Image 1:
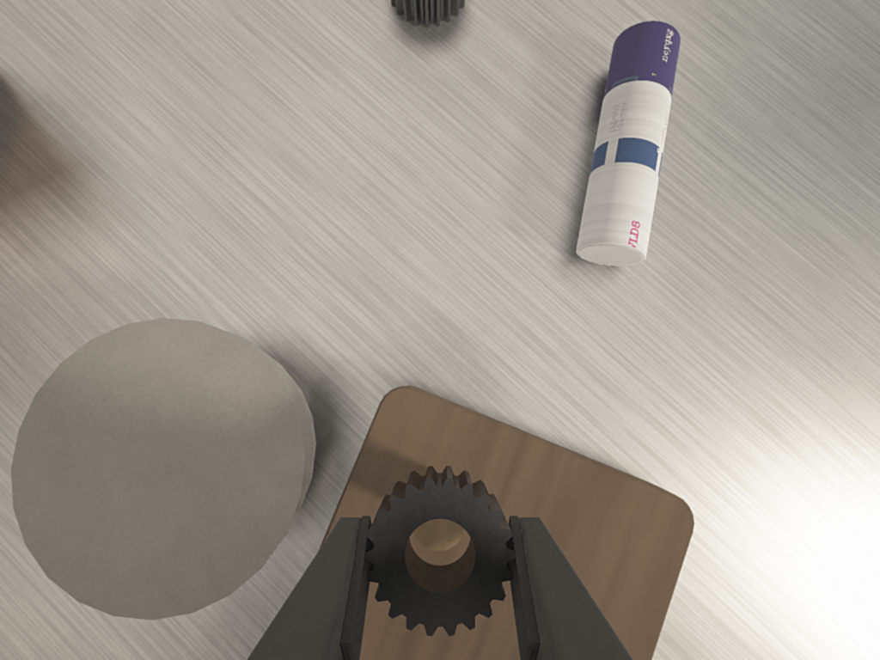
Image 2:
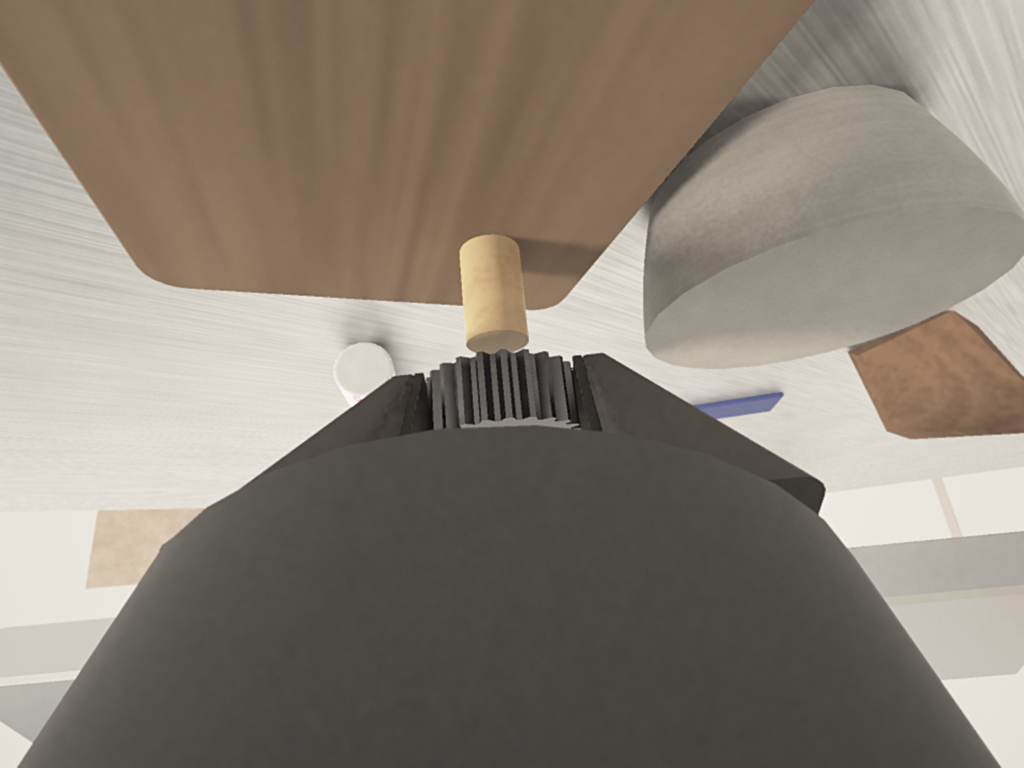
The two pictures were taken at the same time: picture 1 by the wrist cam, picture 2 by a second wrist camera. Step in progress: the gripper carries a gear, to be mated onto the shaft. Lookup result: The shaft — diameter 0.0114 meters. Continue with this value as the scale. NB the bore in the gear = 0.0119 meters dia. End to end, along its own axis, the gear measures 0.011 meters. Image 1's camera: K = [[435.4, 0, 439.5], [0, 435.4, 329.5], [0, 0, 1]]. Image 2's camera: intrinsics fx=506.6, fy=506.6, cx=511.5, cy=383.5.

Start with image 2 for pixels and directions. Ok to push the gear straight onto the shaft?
Yes. It's lined up and straight, so slide it straight on.
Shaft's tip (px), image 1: (439, 522)
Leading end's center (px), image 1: (439, 533)
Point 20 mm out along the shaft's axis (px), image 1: (438, 562)
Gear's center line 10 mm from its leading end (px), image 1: (440, 553)
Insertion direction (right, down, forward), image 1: [0.00, 0.11, 0.99]
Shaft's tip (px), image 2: (497, 343)
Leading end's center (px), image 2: (499, 376)
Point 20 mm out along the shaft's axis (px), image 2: (507, 453)
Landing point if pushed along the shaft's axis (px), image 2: (496, 343)
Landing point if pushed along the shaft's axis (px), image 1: (439, 522)
